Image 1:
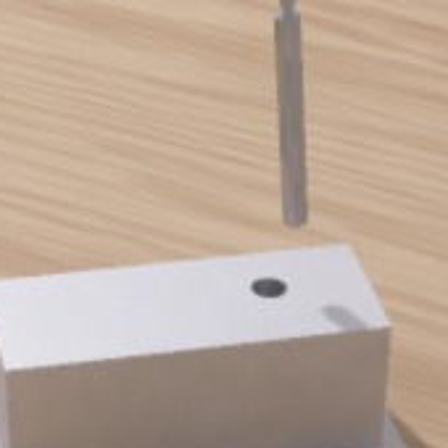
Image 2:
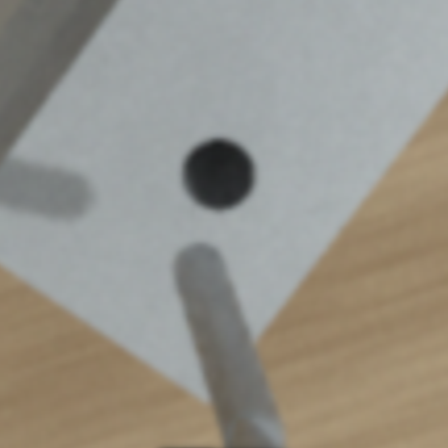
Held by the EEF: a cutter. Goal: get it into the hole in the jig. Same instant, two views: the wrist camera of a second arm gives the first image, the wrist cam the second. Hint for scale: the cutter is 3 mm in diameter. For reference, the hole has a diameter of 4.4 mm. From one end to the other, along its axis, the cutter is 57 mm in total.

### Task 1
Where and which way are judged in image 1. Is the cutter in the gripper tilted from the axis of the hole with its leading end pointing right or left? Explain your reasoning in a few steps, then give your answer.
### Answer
Leading end at (295, 223)
20 mm back along its center line: (288, 60)
If it were straight, that would be at (303, 66)
The difference has a component of 14.7 px left
At about 8.98 px/mm, that's 14.7 / 8.98 = 1.6 mm
Its rear end leans asin(1.6 / 20) = 5° that way, so its leading end points right
So: Right
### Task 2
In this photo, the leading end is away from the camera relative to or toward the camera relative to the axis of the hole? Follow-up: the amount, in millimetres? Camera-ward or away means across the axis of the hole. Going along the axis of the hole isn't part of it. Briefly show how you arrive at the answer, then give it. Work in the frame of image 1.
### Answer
Image 1: leading end at (295, 223), hole at (269, 287)
Image 2: leading end at (198, 266), hole at (218, 174)
Let g be the gap along the axis, d the offset away from image 1's camera, and s the offset to the right in image 1
s ≈ 2.8 mm
In image 1 it looks 7.6 mm out along the axis: 0.84 g + 0.54 d = 7.6
In image 2 it looks -1.3 mm across the axis (right is positive): 0.6 d - 0.8 s = -1.3
Solving: g = 8.0 mm, d = 1.6 mm
So: Away, 1.6 mm
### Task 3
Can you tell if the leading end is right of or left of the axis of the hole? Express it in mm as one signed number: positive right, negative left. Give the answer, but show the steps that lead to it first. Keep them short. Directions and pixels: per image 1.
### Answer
Leading end at (295, 223), hole at (269, 287)
Gap along the axis ≈ 8.1 mm
Pushed straight in, it lands at (292, 282)
Its miss has a component of 23.2 px right
Scale that way ≈ 8.38 px/mm
Offset = 23.2 / 8.38 = 2.8 mm
So: 2.8
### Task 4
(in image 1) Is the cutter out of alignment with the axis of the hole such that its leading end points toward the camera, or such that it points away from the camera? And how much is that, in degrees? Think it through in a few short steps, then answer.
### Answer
Leading end at (295, 223)
20 mm back along its center line: (288, 60)
If it were straight, that would be at (303, 66)
The difference has a component of 5.7 px away from the camera
At about 4.15 px/mm, that's 5.7 / 4.15 = 1.4 mm
Its rear end leans asin(1.4 / 20) = 4° that way, so its leading end points toward the camera
So: Toward, 4 degrees
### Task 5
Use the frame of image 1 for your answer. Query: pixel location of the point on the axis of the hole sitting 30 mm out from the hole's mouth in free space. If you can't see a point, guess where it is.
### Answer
(278, 55)
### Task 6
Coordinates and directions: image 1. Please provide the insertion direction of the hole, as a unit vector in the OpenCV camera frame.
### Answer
[-0.03, 0.76, 0.65]
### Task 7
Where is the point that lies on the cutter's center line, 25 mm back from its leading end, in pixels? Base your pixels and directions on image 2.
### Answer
(254, 437)
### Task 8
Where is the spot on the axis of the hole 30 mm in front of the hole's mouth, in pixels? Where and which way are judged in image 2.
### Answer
(223, 356)
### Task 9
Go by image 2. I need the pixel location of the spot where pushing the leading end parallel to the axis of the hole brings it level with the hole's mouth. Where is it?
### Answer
(198, 222)
